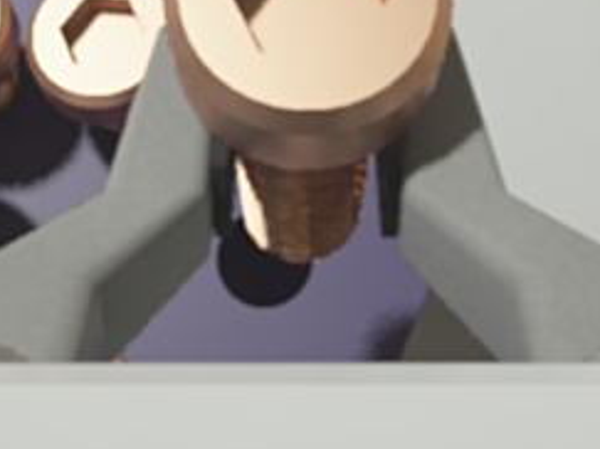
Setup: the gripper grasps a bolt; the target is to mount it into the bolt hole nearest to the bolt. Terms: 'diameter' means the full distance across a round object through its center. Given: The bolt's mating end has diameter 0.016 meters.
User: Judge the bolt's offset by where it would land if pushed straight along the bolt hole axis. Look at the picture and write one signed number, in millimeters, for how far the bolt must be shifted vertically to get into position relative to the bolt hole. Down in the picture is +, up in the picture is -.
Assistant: -2.7 mm
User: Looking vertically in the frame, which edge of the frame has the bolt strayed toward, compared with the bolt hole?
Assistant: The bottom edge
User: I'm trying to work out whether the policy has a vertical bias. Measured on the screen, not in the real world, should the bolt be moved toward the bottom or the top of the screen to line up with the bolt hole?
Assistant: Top
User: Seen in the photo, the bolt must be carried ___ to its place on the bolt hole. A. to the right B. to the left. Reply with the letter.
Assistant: B
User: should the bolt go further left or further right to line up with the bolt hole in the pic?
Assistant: further left
